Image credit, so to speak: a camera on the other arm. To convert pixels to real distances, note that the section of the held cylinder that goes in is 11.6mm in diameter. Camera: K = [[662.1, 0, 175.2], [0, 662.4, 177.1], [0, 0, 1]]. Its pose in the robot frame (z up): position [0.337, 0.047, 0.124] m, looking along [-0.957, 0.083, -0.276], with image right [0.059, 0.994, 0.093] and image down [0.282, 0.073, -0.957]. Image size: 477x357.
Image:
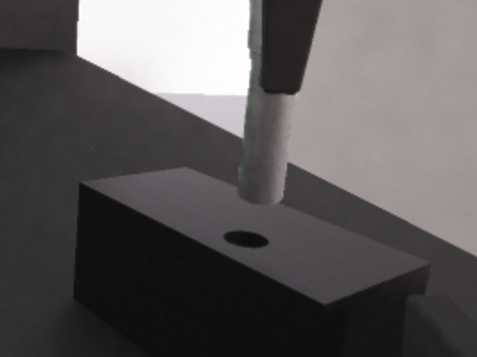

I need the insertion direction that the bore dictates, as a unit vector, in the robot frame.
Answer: [0.00, 0.00, -1.00]
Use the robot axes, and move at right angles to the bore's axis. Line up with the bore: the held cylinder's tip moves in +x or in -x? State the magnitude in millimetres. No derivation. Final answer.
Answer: +x, 1 mm
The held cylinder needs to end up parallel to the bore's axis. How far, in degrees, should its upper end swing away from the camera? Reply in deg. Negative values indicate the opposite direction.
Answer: 10
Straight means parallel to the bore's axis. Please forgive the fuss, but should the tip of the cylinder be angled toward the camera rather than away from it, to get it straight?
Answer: Yes
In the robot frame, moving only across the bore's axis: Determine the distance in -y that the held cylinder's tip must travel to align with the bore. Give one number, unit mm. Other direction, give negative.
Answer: 2
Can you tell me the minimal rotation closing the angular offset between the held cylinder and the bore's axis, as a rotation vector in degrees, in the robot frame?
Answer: [-3, -10, 0]
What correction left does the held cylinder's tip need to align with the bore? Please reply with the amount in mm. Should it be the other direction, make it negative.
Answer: 2
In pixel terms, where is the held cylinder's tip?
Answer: (260, 194)
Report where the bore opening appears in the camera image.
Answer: (246, 239)
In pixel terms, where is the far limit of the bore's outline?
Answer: (247, 231)
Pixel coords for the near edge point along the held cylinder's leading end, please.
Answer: (258, 204)
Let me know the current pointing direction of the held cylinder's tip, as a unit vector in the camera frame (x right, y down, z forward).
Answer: [-0.05, 0.90, 0.44]
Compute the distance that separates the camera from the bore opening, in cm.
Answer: 17.3 cm
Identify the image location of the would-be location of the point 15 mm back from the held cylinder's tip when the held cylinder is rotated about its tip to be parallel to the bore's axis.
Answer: (267, 137)
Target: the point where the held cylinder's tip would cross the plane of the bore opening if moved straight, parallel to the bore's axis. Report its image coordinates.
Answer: (254, 238)
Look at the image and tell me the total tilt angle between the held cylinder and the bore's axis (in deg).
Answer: 10 deg
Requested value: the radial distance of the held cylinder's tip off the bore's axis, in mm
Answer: 3 mm
